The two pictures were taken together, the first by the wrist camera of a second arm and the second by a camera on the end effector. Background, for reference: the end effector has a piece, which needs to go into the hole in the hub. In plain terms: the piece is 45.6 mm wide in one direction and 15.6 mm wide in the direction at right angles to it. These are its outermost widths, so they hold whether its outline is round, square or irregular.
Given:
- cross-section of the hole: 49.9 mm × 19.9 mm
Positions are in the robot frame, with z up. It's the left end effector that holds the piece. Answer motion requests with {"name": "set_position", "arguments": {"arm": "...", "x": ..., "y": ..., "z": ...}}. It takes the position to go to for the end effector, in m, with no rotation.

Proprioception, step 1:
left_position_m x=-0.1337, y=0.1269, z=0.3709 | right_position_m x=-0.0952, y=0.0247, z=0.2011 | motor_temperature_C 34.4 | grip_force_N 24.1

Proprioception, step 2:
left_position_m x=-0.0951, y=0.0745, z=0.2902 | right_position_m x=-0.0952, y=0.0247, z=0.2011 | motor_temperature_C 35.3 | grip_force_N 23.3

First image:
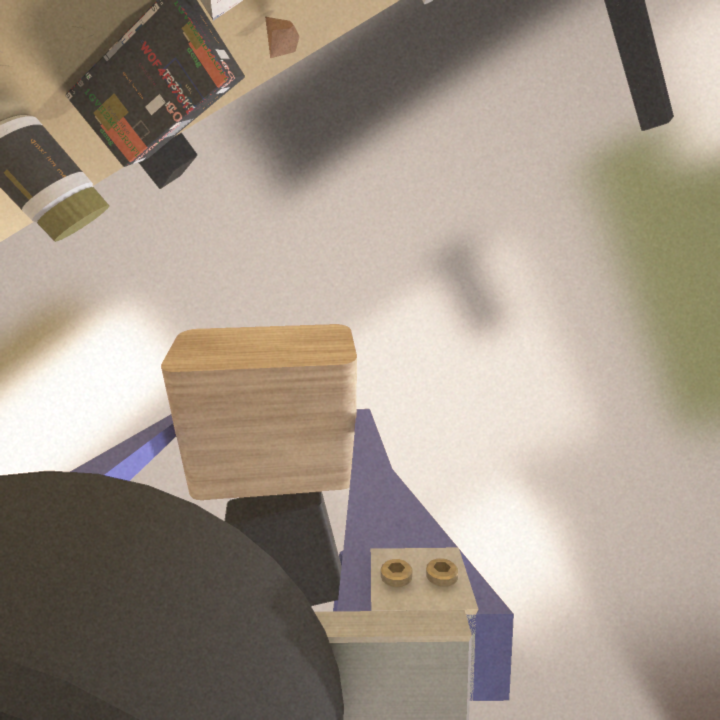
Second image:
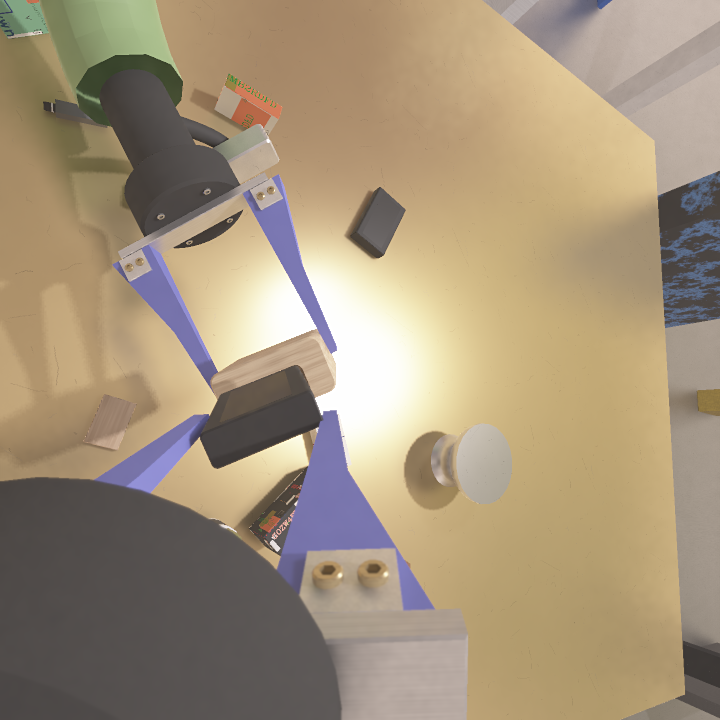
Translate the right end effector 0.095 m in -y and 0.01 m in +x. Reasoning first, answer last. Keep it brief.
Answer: Now at x=-0.0952, y=0.0247, z=0.2011
Move by x=0.0100, y=-0.0950, z=0.0000
x: -0.0952 + 0.0100 = -0.0852
y: 0.0247 - 0.0950 = -0.0703
z: 0.2011 + 0.0000 = 0.2011
Final answer: {"name": "set_position", "arguments": {"arm": "right", "x": -0.0852, "y": -0.0703, "z": 0.2011}}

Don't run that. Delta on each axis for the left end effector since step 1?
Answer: x=0.0386, y=-0.0524, z=-0.0807
